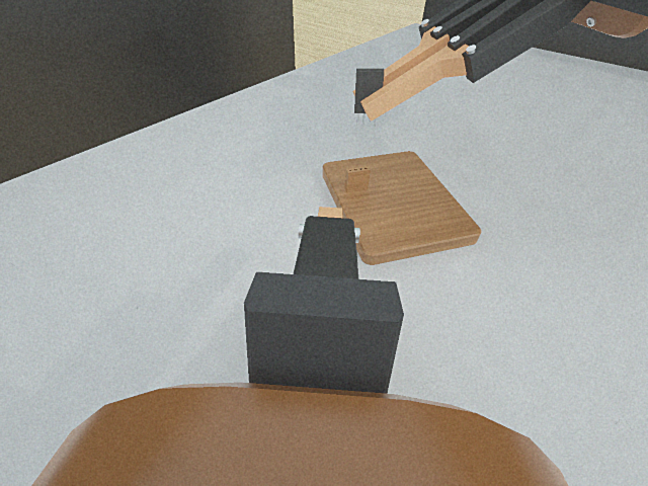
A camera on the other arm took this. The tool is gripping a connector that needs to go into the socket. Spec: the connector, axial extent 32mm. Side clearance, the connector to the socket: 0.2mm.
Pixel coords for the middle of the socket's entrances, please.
(358, 169)
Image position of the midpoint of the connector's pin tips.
(366, 125)
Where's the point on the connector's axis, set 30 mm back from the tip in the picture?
(369, 73)
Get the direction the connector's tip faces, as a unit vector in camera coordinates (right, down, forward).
[0.02, 0.69, 0.72]
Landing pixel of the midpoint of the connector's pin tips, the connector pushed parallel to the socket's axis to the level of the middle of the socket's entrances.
(361, 168)
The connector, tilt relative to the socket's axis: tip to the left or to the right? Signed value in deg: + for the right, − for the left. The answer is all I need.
+1.8
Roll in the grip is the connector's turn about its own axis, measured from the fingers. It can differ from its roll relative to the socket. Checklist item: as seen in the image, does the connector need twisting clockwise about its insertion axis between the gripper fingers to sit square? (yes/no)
No
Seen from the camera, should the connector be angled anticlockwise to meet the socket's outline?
Yes
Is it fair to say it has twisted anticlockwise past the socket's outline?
No
